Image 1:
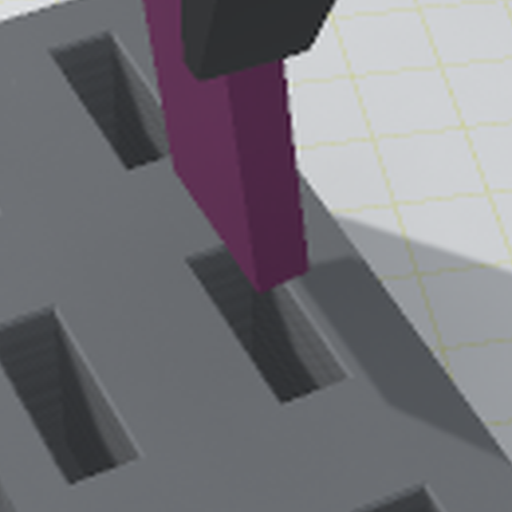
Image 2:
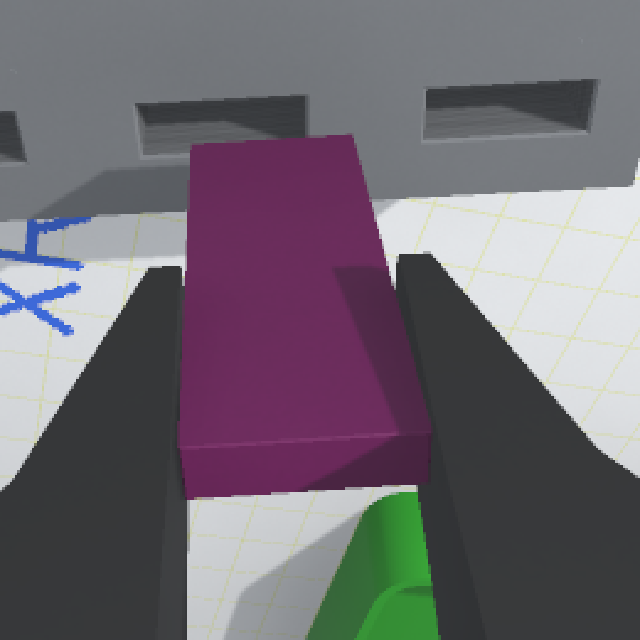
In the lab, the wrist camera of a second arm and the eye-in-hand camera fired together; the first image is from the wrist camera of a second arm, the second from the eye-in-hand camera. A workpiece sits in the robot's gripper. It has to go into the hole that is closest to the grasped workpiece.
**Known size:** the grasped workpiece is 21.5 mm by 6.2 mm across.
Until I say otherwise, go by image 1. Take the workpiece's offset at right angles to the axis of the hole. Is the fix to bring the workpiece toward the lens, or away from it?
Toward the lens, 6 mm.

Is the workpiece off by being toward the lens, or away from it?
Away from the lens, 6 mm.

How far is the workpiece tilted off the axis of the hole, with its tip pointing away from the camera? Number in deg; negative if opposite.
2

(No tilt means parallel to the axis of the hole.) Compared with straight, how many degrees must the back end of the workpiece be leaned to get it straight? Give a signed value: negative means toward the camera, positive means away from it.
+2°

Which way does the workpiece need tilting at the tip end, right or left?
Left

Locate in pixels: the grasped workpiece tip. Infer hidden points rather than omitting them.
(240, 220)

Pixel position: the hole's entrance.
(267, 316)

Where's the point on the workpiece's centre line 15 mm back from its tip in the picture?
(225, 126)

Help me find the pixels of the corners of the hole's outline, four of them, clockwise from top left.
(189, 259), (253, 237), (349, 375), (282, 401)

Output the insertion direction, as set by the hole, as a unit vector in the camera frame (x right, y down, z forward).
[-0.01, 0.64, 0.77]

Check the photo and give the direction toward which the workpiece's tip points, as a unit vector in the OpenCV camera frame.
[0.09, 0.61, 0.79]

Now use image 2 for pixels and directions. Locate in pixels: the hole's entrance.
(222, 127)

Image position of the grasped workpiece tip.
(272, 159)

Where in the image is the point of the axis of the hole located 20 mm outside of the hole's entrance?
(222, 210)

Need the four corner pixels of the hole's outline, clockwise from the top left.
(135, 106), (304, 97), (305, 148), (142, 157)

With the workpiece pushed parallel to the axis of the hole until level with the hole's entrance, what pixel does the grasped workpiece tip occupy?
(270, 124)

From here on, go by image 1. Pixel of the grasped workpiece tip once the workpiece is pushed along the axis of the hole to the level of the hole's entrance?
(239, 277)
